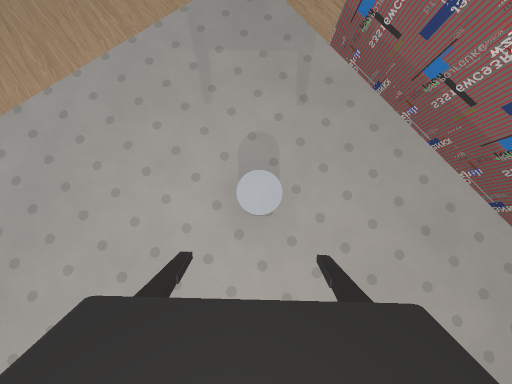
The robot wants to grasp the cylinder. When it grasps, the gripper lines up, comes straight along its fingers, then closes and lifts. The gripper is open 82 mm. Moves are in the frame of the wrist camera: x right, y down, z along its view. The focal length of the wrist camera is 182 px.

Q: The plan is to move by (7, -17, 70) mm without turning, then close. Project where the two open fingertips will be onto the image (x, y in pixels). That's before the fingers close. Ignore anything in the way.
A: (222, 215) and (300, 217)

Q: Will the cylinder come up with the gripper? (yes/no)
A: no

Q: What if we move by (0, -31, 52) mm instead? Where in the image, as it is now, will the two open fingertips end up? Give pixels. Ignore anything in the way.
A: (211, 202) and (298, 204)

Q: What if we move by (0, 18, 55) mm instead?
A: (212, 253) and (297, 255)

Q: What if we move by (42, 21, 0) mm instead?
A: (256, 286) and (379, 289)

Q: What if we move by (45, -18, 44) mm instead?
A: (258, 217) and (349, 219)

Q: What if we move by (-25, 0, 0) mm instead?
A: (154, 254) and (278, 257)

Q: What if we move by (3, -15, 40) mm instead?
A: (211, 222) and (304, 224)

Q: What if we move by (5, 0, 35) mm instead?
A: (212, 240) and (308, 242)
